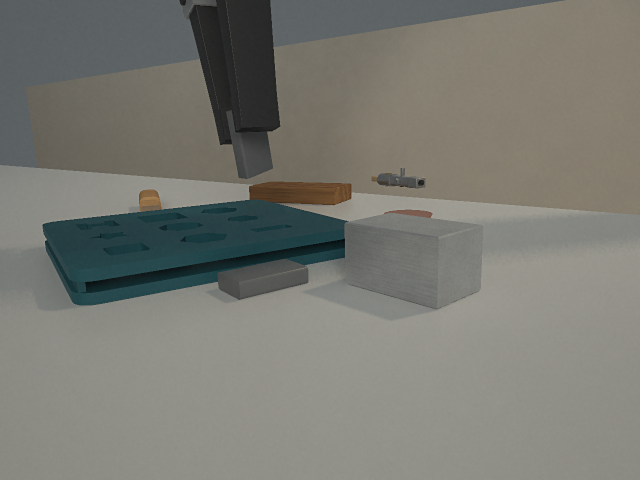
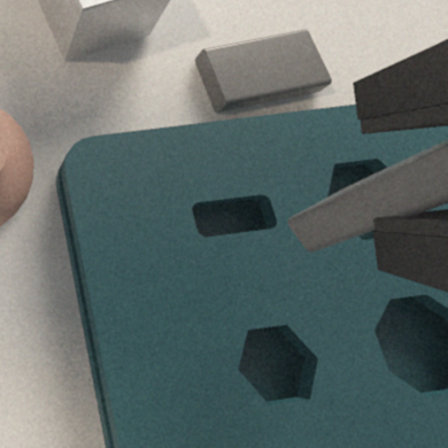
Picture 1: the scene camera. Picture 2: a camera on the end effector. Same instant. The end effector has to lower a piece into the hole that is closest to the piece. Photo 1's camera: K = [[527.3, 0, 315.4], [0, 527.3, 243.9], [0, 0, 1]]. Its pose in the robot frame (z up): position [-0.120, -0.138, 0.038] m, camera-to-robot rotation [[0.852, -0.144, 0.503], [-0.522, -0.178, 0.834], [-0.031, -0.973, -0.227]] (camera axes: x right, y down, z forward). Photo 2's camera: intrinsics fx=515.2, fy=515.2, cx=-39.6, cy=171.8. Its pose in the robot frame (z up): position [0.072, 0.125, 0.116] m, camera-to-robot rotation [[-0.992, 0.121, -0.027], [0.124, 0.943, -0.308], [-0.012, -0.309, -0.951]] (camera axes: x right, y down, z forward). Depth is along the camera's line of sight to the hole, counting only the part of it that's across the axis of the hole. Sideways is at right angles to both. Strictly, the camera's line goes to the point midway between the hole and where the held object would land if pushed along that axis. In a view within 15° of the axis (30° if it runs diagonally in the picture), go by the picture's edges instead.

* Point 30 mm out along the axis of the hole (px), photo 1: (268, 169)
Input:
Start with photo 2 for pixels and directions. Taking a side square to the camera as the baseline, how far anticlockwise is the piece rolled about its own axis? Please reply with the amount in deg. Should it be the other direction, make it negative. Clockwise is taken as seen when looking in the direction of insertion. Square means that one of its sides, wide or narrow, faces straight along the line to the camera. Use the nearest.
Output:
4
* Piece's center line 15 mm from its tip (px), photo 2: (397, 190)
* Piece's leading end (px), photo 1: (256, 172)
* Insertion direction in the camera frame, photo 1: [0.03, 0.97, 0.23]
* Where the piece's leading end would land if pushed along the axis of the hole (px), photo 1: (259, 226)
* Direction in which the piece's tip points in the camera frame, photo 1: [0.13, 0.91, 0.39]
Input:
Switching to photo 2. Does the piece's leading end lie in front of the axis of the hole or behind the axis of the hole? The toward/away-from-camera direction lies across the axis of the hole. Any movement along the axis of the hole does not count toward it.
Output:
Behind
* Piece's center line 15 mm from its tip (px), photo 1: (251, 144)
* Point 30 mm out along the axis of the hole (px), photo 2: (307, 181)
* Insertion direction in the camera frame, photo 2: [0.01, 0.31, 0.95]
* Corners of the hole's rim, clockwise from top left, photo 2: (190, 203), (268, 193), (279, 227), (199, 238)
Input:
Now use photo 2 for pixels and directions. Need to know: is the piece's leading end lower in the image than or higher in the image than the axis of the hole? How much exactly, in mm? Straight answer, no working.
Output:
Lower, 8.4 mm
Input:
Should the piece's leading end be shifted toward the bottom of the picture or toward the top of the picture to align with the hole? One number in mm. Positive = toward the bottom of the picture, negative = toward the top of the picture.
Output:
-8.4
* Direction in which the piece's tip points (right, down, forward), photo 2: [-0.15, 0.42, 0.90]
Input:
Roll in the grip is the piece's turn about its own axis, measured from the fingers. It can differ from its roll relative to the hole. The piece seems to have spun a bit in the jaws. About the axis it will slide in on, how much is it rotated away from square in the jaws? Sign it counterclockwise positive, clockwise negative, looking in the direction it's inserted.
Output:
17°
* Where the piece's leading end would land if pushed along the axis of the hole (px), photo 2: (255, 243)
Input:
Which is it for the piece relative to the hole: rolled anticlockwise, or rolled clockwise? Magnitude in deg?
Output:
Anticlockwise, 19 degrees
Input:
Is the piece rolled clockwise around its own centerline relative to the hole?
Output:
No
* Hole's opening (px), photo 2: (234, 215)
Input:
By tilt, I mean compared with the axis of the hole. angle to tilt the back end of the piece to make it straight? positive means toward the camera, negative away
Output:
+11°
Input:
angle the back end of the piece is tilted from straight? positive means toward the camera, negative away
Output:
-11°
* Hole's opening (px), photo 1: (271, 228)
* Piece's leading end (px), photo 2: (330, 219)
